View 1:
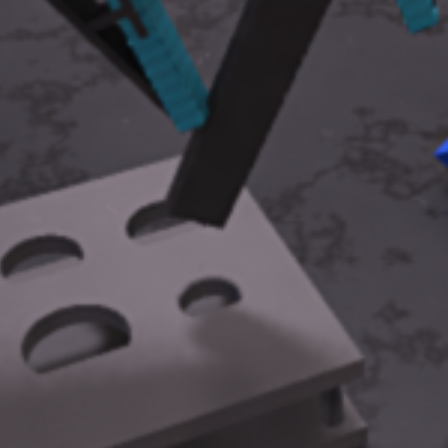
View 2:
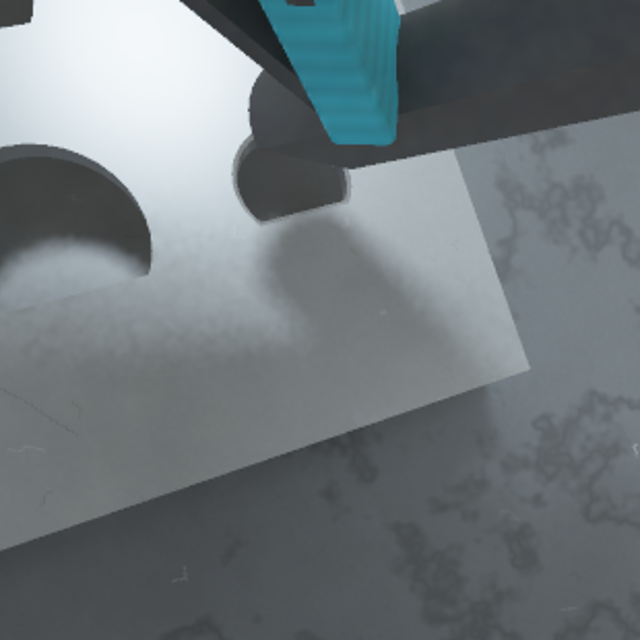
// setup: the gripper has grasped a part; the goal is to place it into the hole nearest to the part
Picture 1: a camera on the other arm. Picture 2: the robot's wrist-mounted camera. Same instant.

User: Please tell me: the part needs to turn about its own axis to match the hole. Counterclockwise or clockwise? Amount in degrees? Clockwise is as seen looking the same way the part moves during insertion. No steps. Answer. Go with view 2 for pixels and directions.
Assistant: 19 degrees counterclockwise
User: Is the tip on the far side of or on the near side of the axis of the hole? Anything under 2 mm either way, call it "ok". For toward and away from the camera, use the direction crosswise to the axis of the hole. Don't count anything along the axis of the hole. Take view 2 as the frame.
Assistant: ok
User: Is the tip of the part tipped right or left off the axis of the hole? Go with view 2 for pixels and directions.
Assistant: left
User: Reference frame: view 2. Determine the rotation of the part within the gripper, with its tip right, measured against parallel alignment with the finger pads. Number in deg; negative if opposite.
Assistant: -47
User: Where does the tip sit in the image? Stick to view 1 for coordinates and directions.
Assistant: (196, 210)
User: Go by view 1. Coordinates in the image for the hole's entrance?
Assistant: (209, 297)
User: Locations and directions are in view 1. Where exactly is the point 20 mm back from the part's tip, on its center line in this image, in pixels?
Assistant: (229, 135)
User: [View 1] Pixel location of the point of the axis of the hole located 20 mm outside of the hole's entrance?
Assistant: (198, 223)
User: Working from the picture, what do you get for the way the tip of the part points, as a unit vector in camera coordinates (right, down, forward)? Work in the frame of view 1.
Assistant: [-0.41, 0.63, 0.66]
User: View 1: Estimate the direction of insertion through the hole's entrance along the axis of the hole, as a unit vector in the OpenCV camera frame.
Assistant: [0.03, 0.72, 0.69]
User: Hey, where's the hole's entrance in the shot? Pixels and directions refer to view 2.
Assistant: (292, 180)
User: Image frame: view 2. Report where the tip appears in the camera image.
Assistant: (307, 123)
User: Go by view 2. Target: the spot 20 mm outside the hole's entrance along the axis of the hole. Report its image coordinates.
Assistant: (304, 132)
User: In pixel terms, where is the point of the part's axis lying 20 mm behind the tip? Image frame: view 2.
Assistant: (418, 93)
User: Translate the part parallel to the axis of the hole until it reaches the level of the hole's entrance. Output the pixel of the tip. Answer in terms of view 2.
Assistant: (293, 181)
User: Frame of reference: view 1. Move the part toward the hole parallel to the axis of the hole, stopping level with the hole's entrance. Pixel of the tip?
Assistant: (210, 297)
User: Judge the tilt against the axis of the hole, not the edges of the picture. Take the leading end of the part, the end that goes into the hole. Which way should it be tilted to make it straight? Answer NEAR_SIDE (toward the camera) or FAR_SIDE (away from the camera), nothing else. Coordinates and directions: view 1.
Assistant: NEAR_SIDE
